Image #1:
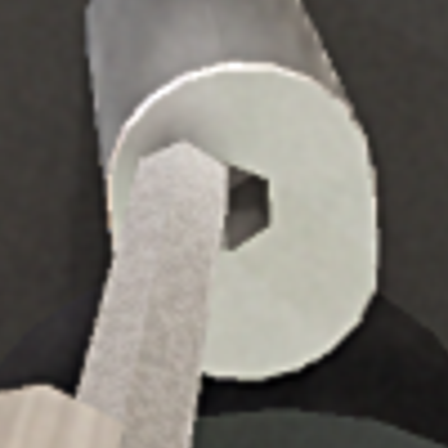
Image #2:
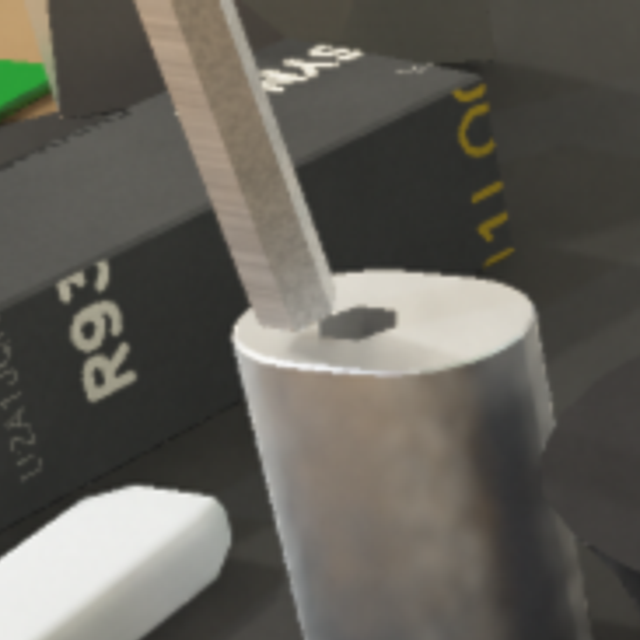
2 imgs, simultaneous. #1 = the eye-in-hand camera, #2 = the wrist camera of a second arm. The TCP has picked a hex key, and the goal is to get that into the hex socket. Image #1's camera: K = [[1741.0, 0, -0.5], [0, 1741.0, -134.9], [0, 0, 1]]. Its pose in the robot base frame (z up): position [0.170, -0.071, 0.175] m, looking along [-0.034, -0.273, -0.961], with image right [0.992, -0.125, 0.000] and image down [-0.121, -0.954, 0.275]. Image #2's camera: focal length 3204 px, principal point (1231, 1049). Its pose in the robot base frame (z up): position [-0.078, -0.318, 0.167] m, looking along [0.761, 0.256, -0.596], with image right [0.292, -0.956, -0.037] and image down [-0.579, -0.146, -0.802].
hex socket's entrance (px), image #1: (226, 206)
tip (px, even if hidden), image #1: (183, 183)
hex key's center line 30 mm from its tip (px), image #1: (141, 383)
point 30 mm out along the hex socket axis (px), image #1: (279, 404)
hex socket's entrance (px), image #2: (357, 323)
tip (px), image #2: (299, 311)
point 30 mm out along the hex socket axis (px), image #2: (294, 23)
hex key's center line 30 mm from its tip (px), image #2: (196, 35)
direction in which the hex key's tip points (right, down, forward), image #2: [0.10, 0.68, 0.73]
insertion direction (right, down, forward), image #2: [0.04, 0.80, 0.60]
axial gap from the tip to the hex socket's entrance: 2 mm
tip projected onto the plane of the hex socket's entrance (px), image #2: (304, 334)
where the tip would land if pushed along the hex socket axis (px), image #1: (180, 171)
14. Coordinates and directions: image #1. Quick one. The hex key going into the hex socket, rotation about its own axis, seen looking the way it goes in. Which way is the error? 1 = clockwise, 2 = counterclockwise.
1
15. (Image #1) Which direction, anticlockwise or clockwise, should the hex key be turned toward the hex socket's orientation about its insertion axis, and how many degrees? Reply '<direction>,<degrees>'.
anticlockwise,7
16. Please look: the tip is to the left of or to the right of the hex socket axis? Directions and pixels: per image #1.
left
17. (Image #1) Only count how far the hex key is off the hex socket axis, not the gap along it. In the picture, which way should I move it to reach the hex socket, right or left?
right
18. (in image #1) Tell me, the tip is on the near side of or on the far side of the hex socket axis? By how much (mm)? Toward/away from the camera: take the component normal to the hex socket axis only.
near side, 4 mm
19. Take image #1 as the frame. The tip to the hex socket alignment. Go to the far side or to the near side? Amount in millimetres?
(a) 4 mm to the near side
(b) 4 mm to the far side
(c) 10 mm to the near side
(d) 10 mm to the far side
b
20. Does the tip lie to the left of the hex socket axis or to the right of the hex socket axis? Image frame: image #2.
left
